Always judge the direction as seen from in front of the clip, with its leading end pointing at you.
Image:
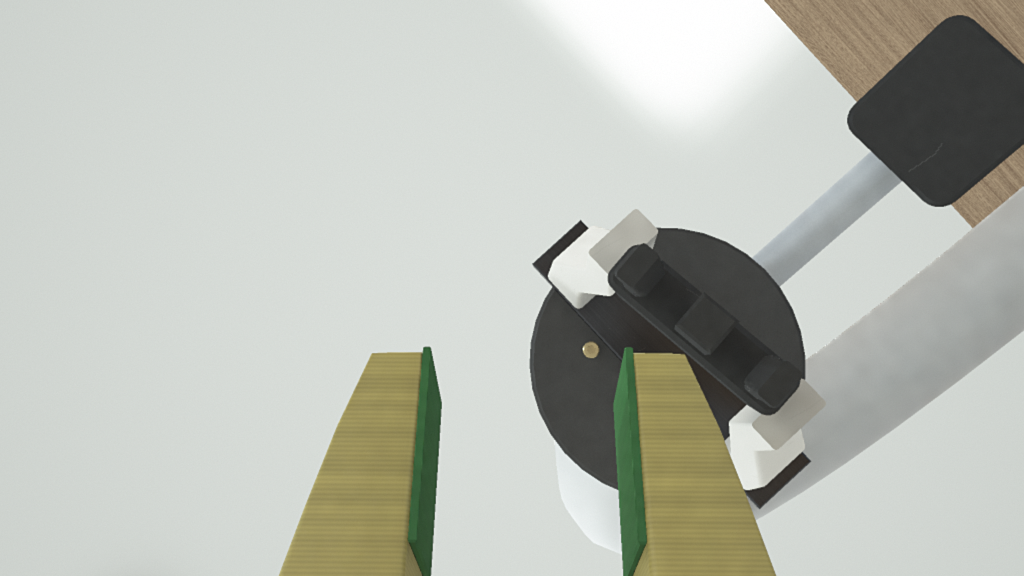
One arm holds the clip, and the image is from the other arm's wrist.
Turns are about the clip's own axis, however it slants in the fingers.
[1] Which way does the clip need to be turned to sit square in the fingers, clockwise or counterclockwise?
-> Clockwise
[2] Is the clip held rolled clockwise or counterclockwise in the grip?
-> Counterclockwise
